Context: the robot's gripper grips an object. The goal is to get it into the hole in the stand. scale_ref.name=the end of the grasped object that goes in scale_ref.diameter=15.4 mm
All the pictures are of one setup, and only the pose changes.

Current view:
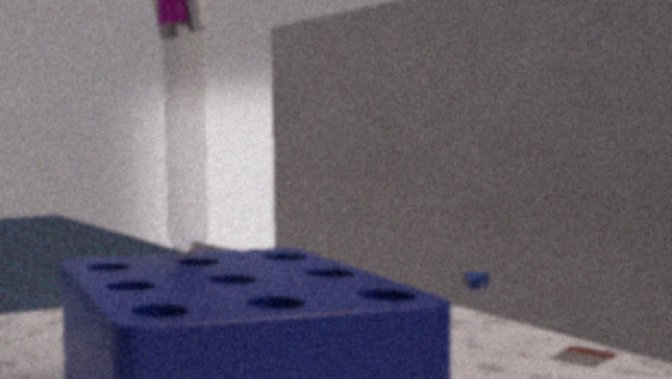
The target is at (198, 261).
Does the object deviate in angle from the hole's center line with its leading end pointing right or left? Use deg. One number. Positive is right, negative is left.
0

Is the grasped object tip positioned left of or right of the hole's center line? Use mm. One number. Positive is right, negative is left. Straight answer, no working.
-3.8

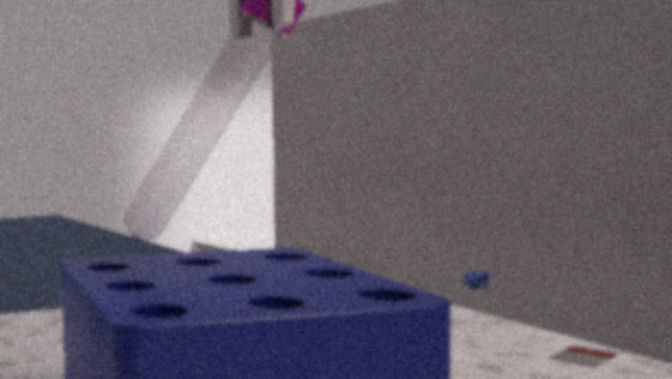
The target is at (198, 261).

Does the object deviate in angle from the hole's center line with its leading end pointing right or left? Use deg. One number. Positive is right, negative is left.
-32

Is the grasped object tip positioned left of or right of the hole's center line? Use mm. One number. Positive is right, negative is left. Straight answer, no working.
-23.2

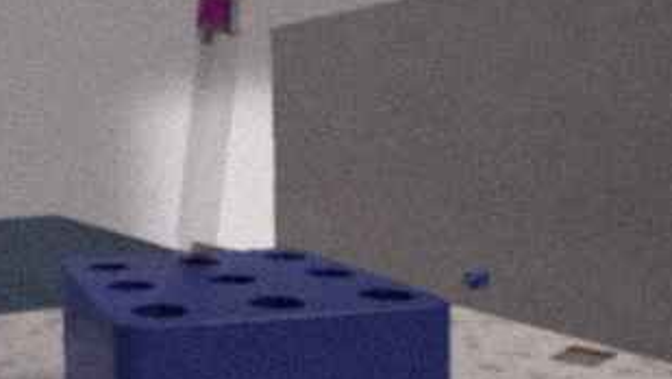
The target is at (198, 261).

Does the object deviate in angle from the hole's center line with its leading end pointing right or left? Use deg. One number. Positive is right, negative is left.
-7

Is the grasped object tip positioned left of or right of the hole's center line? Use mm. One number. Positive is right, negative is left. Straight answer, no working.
-1.4

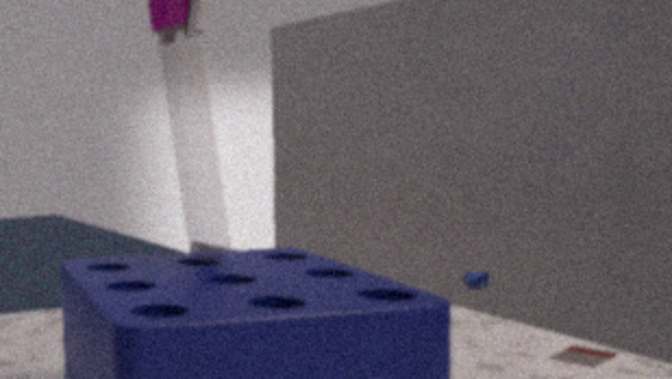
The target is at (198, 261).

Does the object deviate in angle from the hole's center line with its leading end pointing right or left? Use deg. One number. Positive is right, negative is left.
+7

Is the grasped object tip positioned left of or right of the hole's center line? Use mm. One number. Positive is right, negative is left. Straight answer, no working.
+5.2

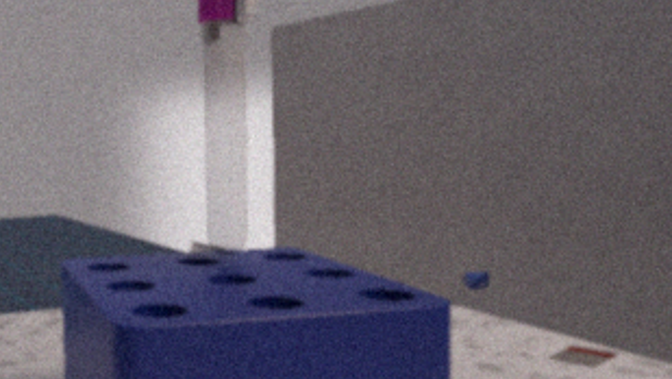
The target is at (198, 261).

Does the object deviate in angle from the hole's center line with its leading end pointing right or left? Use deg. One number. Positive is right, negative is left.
0

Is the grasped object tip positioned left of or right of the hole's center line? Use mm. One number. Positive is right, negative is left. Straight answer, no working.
+11.0

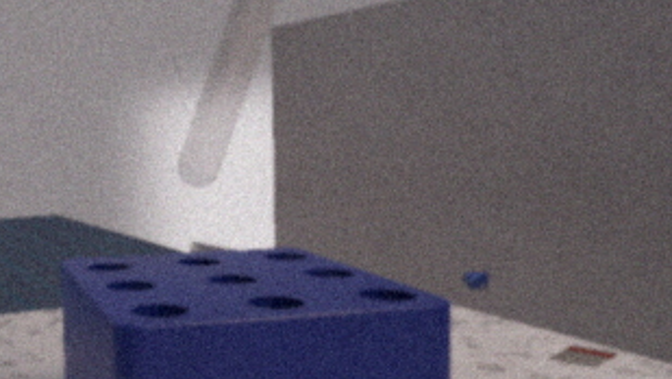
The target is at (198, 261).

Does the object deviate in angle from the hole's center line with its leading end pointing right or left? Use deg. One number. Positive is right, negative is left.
-20

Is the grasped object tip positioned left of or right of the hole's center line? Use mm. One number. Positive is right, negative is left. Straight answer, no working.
-1.8

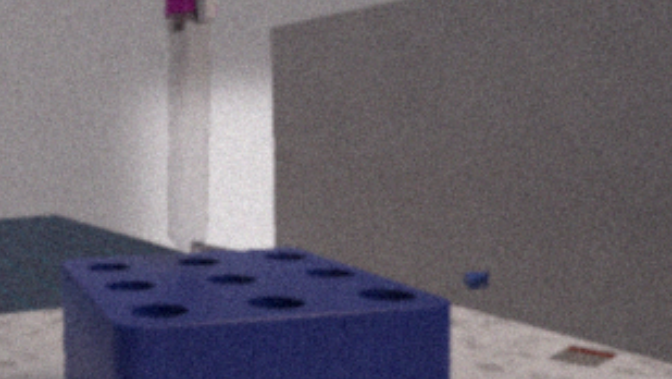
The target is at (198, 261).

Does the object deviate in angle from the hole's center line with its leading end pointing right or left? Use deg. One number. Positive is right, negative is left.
-2

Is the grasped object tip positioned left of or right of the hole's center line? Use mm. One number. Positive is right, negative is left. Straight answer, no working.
-4.1
